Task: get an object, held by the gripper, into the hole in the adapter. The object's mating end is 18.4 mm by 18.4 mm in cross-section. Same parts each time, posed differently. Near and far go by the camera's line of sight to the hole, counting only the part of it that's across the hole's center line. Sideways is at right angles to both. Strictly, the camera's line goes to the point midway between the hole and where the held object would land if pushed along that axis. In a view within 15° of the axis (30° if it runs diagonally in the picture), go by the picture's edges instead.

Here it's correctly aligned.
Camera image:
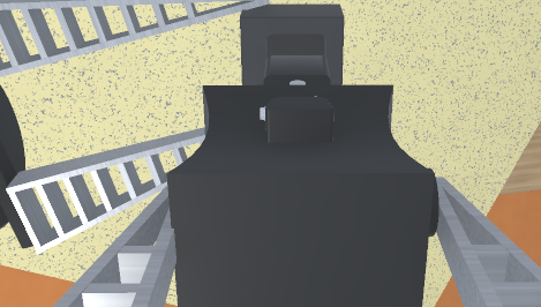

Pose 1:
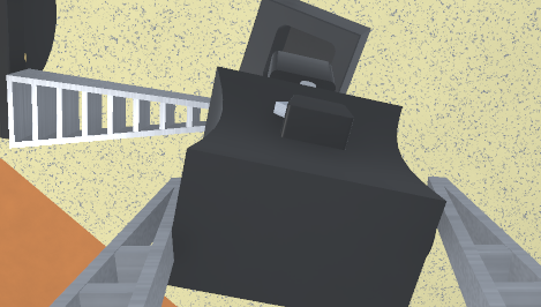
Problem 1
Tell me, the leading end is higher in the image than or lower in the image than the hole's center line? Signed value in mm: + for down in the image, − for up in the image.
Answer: 4.2

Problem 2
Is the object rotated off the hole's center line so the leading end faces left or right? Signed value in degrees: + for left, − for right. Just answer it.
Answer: 16

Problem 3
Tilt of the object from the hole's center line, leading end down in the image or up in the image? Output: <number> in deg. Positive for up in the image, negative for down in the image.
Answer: 8
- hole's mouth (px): (298, 63)
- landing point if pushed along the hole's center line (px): (306, 76)
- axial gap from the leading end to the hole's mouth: 12.0 mm

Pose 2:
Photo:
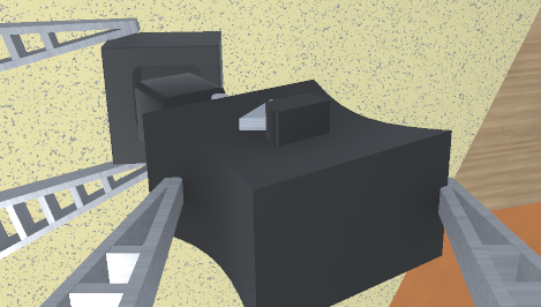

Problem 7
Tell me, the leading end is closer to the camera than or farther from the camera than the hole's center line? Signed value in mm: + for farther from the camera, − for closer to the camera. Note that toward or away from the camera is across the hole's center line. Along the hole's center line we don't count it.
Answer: 0.0

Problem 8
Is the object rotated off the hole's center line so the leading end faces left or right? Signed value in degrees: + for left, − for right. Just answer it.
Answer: 28

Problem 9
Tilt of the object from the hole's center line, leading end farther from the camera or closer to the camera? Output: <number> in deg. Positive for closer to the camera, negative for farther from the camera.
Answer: -13
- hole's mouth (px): (168, 98)
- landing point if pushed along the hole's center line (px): (168, 98)
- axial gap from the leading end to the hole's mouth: 7.4 mm

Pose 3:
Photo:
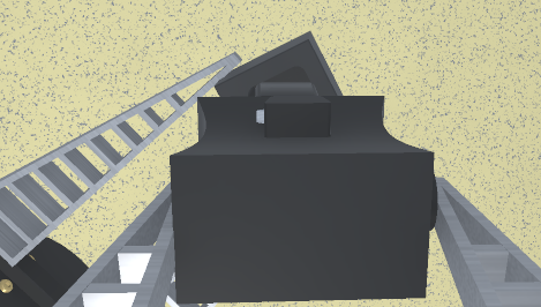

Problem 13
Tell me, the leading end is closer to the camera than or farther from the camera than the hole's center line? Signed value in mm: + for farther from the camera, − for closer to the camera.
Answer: 0.0

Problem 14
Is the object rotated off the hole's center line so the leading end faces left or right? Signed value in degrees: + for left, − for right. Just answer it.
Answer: 5

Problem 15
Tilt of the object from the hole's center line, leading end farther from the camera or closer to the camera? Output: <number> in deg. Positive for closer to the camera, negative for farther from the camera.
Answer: -3
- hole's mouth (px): (287, 104)
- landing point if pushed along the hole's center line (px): (287, 104)
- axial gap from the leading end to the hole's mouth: 7.6 mm

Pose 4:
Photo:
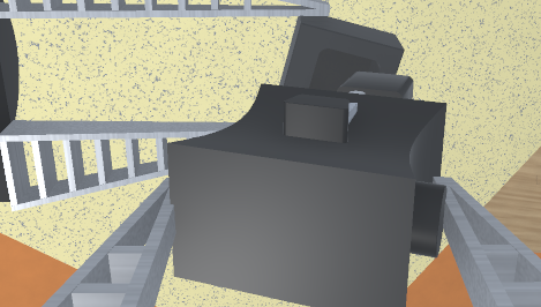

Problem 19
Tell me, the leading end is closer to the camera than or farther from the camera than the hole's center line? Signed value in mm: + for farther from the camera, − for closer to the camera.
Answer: 4.3

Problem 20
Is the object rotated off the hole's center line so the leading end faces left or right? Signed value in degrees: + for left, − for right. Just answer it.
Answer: -17

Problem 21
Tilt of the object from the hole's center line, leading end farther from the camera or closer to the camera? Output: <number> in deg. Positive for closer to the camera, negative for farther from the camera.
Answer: -10
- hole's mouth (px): (342, 83)
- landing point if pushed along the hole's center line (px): (376, 86)
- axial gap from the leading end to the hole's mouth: 14.5 mm

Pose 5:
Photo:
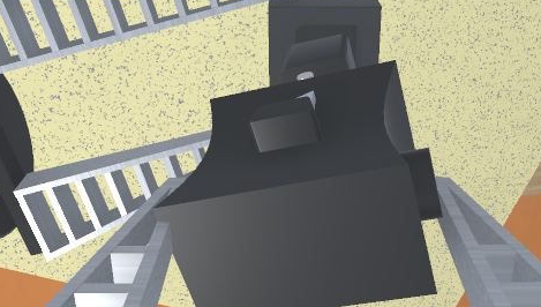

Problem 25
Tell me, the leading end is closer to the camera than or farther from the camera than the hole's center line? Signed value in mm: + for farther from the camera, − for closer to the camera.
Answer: 0.8

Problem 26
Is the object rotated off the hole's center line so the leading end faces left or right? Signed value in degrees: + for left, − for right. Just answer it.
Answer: -6

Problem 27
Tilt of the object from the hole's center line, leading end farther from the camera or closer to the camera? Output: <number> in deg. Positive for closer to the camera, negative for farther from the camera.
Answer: 4
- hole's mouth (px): (328, 57)
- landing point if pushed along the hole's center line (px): (323, 60)
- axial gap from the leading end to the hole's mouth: 5.8 mm

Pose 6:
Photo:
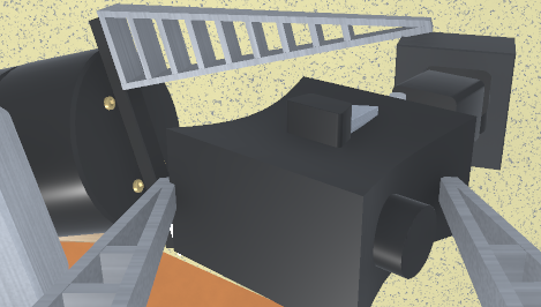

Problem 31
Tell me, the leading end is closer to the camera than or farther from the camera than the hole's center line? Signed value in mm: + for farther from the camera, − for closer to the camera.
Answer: -2.3

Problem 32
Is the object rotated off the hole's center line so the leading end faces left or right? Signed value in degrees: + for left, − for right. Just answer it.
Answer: -20
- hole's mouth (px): (454, 100)
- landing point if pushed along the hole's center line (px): (454, 93)
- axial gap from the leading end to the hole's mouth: 10.3 mm
